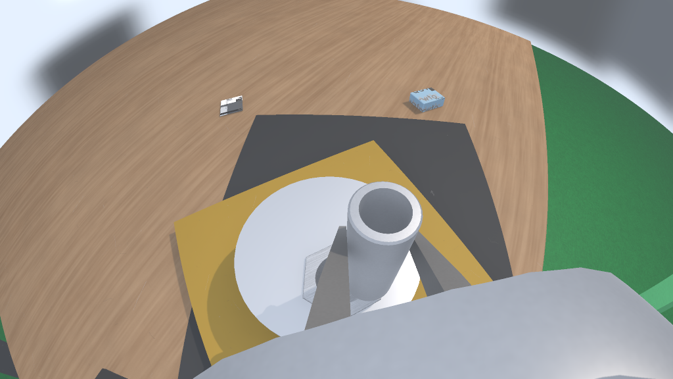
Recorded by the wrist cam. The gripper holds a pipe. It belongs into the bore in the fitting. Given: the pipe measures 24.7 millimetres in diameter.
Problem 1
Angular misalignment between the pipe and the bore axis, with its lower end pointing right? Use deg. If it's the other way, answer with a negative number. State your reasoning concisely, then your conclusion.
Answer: Lower end at (368, 278)
50 mm back along its center line: (380, 233)
If it were straight, that would be at (380, 233)
The difference has a component of 0.1 px right
At about 2.7 px/mm, that's 0.1 / 2.7 = 0.0 mm
Its top leans asin(0.0 / 50) = 0° that way
Final answer: 0
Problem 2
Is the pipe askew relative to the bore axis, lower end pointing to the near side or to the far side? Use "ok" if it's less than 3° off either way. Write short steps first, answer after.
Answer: Lower end at (368, 278)
50 mm back along its center line: (380, 233)
If it were straight, that would be at (380, 233)
The difference has a component of 0.1 px to the near side
At about 2.36 px/mm, that's 0.1 / 2.36 = 0.0 mm
Its top leans asin(0.0 / 50) = 0° that way
Final answer: ok
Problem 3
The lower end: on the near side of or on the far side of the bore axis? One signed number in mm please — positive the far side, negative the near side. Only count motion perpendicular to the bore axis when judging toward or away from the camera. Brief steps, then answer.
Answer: Lower end at (368, 278), bore at (342, 277)
Gap along the axis ≈ 6.9 mm
Pushed straight in, it lands at (367, 282)
Its miss has a component of 1.9 px to the near side
Scale that way ≈ 1.7 px/mm
Offset = 1.9 / 1.7 = 1.1 mm
Final answer: -1.1
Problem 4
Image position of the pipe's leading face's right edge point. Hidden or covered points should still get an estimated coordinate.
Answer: (391, 281)
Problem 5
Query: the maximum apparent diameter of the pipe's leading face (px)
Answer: 47 px
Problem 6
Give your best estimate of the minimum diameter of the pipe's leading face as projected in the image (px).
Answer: 43 px
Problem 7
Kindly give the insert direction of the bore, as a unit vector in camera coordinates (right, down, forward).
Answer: [0.00, 0.62, 0.79]
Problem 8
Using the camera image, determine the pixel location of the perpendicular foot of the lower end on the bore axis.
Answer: (342, 273)
